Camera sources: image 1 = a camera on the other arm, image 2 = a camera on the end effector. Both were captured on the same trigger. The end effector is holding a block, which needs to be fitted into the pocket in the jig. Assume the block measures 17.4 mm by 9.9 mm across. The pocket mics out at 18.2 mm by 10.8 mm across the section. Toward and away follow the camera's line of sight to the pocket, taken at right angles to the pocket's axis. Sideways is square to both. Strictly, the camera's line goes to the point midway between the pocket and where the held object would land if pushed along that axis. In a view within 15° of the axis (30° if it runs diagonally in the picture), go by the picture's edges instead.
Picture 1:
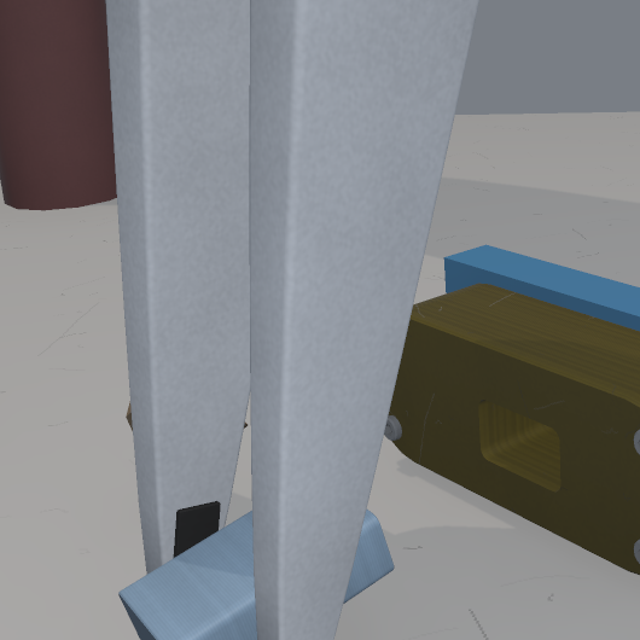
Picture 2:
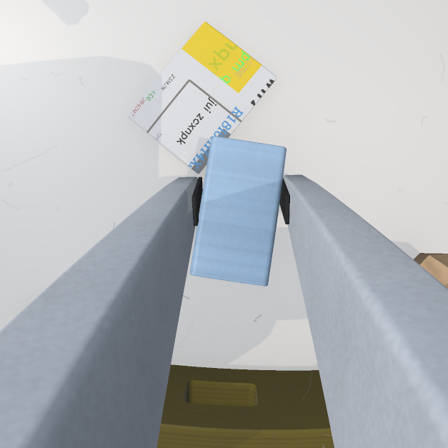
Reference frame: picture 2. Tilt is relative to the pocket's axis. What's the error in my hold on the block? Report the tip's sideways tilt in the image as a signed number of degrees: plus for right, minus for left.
-5°
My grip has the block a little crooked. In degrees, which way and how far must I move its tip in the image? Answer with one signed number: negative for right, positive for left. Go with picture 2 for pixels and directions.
-5°
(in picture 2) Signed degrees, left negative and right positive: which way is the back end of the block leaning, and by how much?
+5°
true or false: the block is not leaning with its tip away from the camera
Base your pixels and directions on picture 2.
true
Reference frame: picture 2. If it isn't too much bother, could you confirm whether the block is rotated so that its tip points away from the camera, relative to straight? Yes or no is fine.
No
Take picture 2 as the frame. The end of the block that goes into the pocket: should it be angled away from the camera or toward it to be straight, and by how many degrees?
Away from the camera, 14°
